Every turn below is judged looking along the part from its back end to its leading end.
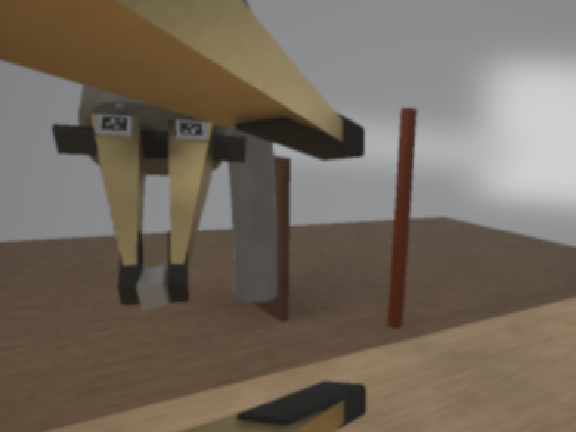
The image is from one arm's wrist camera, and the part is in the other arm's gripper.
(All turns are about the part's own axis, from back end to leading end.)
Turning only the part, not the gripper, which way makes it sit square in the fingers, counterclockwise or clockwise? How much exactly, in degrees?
Counterclockwise, 10°
